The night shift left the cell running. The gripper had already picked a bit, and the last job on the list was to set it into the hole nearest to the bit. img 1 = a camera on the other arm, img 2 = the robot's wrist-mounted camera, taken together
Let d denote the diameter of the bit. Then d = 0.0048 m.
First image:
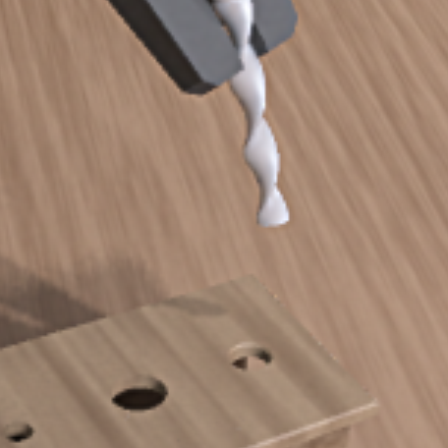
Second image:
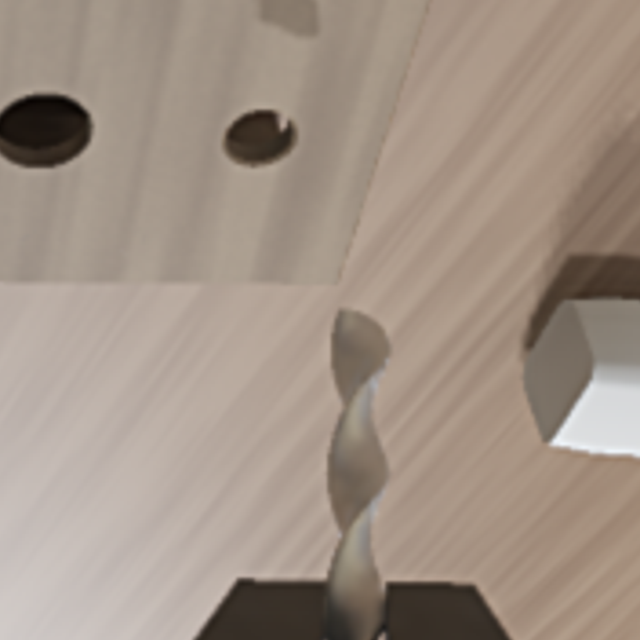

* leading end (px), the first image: (272, 220)
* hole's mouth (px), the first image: (250, 356)
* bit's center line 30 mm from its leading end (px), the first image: (239, 44)
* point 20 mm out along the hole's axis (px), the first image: (253, 244)
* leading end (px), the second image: (361, 323)
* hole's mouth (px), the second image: (260, 138)
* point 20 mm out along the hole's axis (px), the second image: (307, 311)
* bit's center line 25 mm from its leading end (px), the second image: (356, 586)
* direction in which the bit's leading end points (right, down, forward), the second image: [0.00, -0.79, 0.61]
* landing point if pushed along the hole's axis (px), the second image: (304, 130)
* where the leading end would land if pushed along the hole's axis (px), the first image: (267, 345)

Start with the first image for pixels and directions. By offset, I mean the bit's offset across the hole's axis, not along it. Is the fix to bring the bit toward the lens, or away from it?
Toward the lens, 3 mm.

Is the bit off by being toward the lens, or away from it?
Away from the lens, 3 mm.

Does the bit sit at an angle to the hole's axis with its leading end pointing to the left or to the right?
right

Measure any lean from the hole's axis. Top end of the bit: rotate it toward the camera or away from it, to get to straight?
Away

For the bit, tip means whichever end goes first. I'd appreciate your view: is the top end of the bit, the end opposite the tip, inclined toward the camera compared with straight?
Yes

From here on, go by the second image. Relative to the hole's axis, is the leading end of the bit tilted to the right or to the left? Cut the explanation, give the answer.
right

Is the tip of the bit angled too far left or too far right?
Too far right
